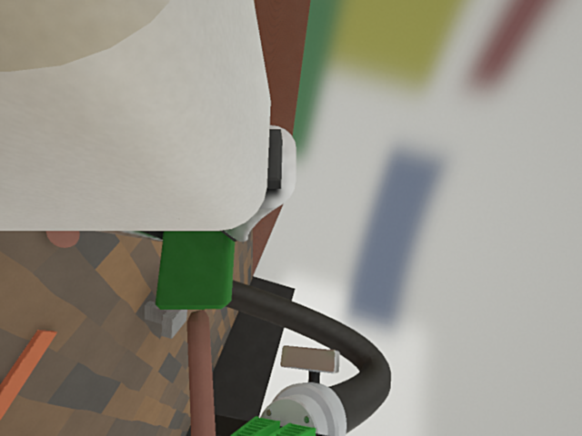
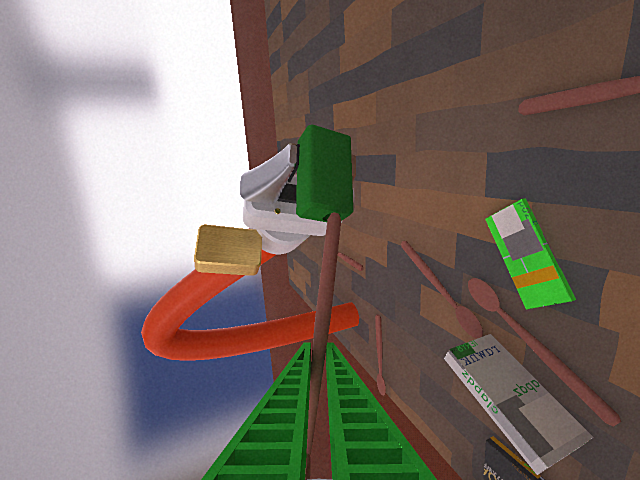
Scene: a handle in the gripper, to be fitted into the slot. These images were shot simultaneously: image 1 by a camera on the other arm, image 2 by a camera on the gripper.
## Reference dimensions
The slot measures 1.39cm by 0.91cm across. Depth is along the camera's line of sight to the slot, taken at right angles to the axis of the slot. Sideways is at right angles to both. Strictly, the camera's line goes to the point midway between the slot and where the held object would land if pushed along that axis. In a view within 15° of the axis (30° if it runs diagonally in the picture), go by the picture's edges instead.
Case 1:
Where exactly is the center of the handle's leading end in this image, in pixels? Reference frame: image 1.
(197, 311)
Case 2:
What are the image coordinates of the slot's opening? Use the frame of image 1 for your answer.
(185, 307)
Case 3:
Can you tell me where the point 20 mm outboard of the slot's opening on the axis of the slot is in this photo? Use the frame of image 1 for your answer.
(180, 352)
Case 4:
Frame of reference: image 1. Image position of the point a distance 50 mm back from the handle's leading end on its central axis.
(202, 419)
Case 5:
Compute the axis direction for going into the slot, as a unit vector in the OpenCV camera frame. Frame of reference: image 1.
[0.01, -0.98, 0.19]
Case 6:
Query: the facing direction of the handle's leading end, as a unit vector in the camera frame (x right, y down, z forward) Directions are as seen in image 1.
[-0.12, -0.98, 0.18]
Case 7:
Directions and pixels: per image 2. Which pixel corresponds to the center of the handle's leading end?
(334, 215)
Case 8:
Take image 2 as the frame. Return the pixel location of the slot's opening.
(331, 217)
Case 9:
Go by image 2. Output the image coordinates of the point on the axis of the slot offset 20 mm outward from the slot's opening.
(332, 248)
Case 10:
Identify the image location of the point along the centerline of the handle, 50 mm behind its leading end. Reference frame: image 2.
(324, 302)
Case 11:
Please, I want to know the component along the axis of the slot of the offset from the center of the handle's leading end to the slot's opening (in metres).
0.0033 m
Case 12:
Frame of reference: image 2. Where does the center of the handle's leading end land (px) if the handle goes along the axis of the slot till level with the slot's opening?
(334, 210)
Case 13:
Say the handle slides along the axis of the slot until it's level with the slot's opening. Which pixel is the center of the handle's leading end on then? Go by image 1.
(198, 304)
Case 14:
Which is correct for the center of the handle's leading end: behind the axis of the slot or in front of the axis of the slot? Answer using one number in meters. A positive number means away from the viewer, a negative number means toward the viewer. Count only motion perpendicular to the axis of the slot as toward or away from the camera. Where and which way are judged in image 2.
-0.0110
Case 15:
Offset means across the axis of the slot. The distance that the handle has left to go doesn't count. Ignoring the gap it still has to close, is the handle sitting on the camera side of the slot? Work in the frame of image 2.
Yes
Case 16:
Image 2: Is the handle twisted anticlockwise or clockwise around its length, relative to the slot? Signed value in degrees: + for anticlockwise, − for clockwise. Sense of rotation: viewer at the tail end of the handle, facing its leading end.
22.3
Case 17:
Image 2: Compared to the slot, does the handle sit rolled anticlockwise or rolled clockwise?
anticlockwise
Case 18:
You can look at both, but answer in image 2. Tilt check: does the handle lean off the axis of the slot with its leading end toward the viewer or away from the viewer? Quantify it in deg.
away, 3.3°
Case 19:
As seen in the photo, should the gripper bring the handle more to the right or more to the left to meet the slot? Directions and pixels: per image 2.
It should bring it more to the left.
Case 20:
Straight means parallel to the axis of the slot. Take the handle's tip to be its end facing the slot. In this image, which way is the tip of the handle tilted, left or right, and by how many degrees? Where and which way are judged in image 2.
Right, 7.0 degrees
